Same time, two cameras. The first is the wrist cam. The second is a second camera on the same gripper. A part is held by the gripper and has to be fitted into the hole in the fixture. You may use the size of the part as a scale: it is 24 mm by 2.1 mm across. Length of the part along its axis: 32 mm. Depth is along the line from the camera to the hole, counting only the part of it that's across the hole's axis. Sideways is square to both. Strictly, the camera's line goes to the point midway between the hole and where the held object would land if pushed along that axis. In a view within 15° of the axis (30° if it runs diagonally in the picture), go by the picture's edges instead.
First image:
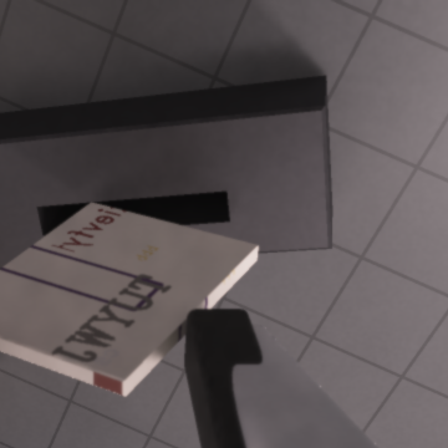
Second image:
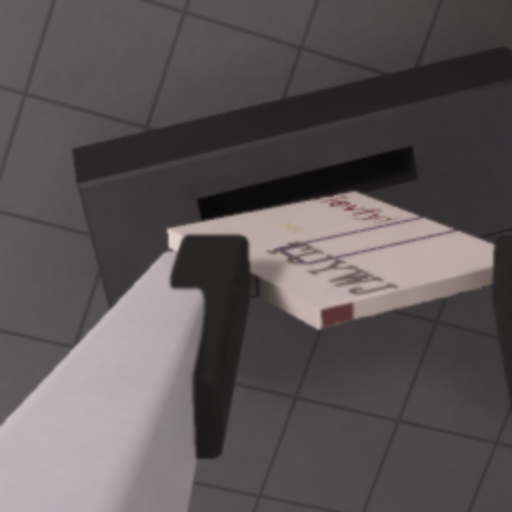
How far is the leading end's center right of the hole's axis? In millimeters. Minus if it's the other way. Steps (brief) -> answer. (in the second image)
Leading end at [264, 218], hole at [309, 188]
Gap along the axis ≈ 6.0 mm
Pushed straight in, it lands at [256, 200]
Its miss has a component of 52.3 px left
Scale that way ≈ 8.53 px/mm
Offset = 52.3 / 8.53 = 6.1 mm
Final answer: -6.1
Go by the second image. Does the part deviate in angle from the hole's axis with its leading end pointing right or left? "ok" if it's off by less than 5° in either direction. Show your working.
Leading end at [264, 218]
30 mm back along its center line: [415, 286]
If it were straight, that would be at [316, 324]
The difference has a component of 105.9 px right
At about 10.57 px/mm, that's 105.9 / 10.57 = 10.0 mm
Its tail end leans asin(10.0 / 30) = 19° that way, so its leading end points left
Final answer: left
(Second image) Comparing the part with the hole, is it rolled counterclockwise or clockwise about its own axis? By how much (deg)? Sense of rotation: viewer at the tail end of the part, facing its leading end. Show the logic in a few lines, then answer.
Across its leading end, its midline runs from [264, 209] to [264, 226]
Matched to the hole, that would run from [262, 209] to [266, 226]
So it's rolled about 10° clockwise
Final answer: 10° clockwise
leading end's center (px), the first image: [171, 229]
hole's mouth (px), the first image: [131, 214]
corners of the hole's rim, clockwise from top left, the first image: [36, 206], [227, 190], [230, 222], [42, 235]
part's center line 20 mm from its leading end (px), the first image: [87, 301]
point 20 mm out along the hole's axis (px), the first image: [100, 279]
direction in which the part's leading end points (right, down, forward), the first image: [0.55, -0.50, 0.67]
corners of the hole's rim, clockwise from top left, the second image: [196, 198], [412, 145], [418, 179], [204, 232]
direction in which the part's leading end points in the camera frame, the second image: [-0.54, -0.18, 0.82]
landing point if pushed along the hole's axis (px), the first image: [178, 211]
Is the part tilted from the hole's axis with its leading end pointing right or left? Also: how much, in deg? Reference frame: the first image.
17° right
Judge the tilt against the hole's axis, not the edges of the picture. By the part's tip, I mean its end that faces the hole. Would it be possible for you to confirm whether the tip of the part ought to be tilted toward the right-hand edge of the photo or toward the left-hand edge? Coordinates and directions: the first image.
It ought to be tilted toward the left-hand edge.
